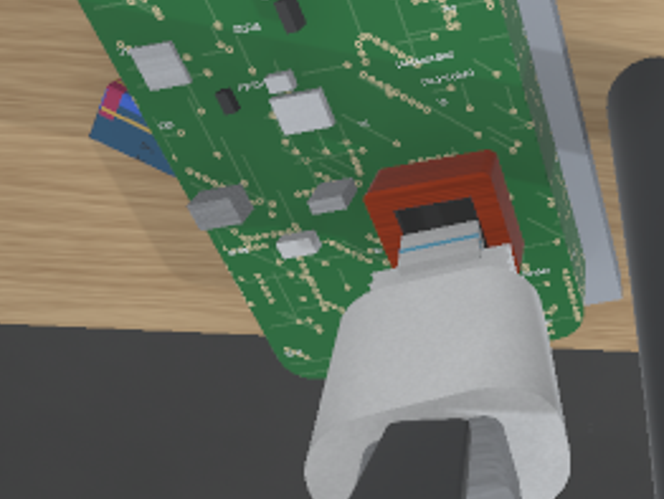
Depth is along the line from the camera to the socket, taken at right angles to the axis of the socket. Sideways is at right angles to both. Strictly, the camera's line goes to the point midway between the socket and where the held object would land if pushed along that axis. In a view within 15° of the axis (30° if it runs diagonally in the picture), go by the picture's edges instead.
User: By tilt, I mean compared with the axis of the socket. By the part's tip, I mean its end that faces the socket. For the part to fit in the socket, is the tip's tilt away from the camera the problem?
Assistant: Yes
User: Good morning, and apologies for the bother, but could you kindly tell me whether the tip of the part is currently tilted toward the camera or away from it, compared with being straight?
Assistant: Away
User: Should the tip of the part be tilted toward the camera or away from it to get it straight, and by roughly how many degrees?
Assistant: Toward the camera, 5°
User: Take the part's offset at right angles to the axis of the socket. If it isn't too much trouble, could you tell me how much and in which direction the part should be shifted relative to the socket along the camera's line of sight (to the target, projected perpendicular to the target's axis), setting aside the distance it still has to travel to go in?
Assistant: 1.8 mm toward the camera
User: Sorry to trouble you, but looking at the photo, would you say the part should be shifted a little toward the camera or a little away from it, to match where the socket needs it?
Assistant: toward
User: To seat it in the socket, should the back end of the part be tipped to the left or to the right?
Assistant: left
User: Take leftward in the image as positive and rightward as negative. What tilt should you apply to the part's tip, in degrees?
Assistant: -8°
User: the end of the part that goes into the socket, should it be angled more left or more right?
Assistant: right
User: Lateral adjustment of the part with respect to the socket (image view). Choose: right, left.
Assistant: Left
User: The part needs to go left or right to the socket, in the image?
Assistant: Left
